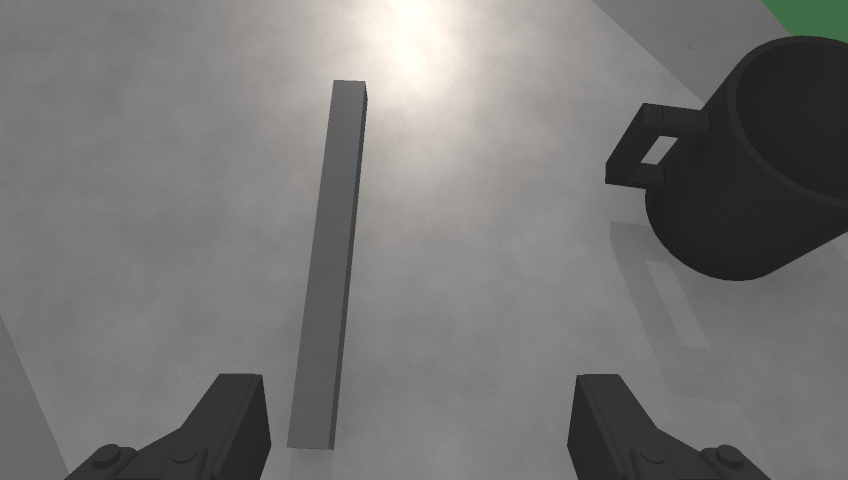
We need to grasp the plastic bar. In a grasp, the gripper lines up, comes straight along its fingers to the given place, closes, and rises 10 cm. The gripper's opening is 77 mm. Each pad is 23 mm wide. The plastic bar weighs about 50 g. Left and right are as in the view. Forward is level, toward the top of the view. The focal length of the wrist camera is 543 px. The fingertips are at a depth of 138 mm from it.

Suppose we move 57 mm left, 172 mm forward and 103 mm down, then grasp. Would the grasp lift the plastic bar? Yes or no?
Yes

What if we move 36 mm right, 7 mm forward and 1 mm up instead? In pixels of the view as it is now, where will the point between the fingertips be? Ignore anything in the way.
[558, 381]

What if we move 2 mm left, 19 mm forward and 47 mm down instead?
[413, 366]

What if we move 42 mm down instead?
[419, 422]

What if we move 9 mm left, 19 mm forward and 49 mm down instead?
[393, 367]

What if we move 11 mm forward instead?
[419, 366]

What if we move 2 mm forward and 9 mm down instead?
[419, 405]

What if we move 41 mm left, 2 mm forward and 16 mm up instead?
[238, 396]
